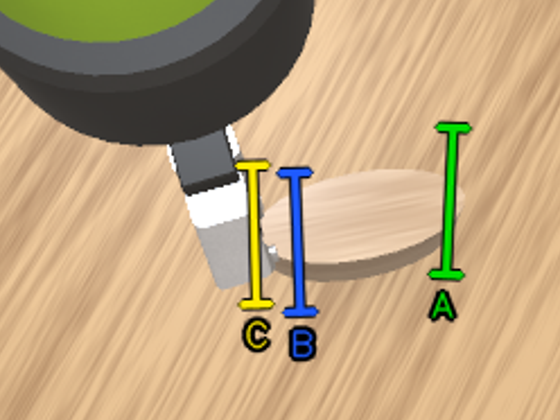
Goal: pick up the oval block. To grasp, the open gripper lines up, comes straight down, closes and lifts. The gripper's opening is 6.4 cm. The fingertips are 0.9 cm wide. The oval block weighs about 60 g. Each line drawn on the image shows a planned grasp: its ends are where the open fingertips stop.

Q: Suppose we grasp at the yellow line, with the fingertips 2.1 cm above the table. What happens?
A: A finger catches its edge, and pushes it aside.
